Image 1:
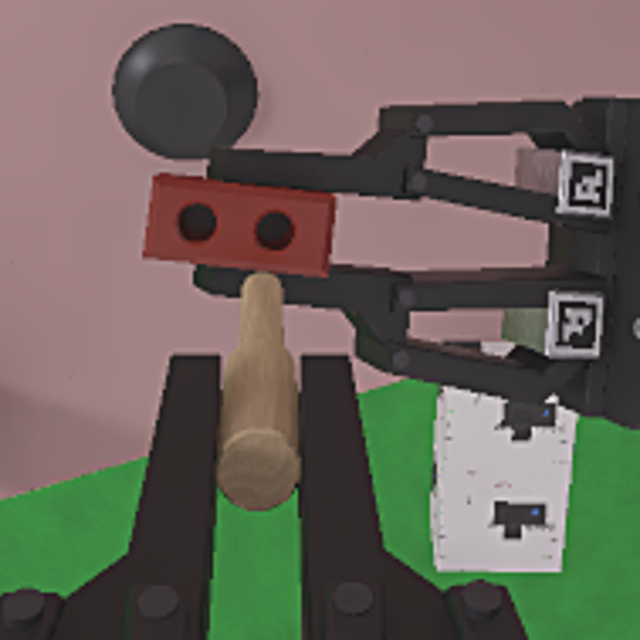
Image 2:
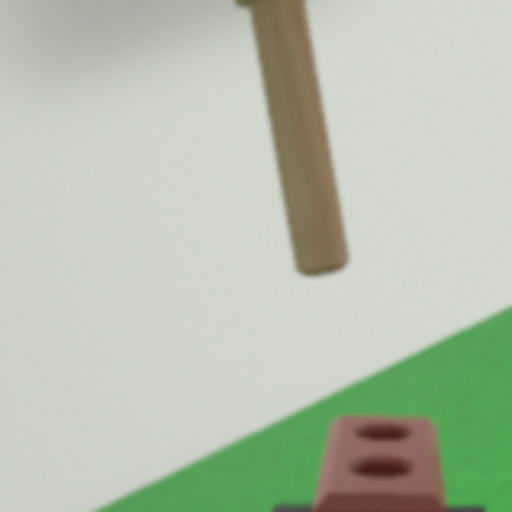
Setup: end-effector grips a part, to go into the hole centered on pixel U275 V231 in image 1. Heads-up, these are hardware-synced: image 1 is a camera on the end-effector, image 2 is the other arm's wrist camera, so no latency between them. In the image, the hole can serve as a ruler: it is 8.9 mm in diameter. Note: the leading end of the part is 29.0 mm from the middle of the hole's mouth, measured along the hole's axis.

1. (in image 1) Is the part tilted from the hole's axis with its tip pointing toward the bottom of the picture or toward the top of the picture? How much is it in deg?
12° up
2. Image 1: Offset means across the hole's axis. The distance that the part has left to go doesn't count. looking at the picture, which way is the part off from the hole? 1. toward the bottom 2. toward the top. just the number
1
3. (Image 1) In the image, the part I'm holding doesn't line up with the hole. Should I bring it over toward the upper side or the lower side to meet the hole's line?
upper
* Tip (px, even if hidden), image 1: (262, 289)
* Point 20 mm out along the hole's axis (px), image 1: (278, 239)
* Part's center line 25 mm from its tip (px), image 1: (261, 335)
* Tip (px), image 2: (324, 272)
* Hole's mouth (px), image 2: (381, 466)
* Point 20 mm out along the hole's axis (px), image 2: (386, 336)
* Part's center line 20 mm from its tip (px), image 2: (301, 143)
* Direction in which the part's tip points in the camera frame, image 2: [0.16, 0.99, 0.05]
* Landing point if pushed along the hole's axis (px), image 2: (317, 460)
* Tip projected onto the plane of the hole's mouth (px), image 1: (259, 273)
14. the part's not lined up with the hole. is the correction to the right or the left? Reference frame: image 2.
to the right
